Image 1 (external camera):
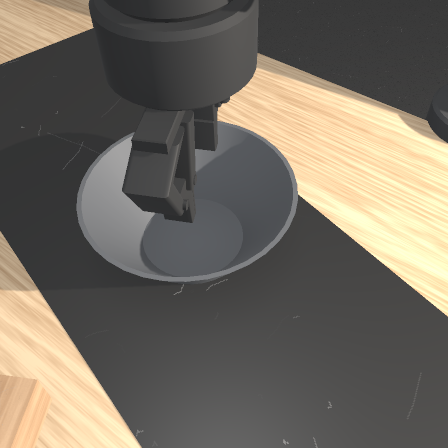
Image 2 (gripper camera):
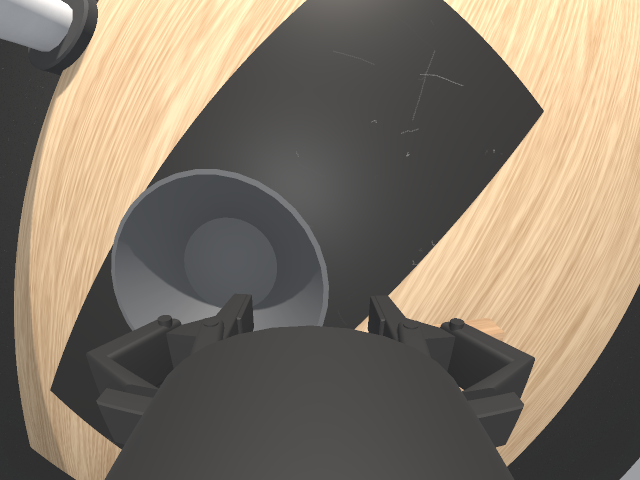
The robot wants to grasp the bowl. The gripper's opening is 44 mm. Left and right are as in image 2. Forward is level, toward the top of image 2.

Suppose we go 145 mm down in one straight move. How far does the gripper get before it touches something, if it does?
About 114 mm
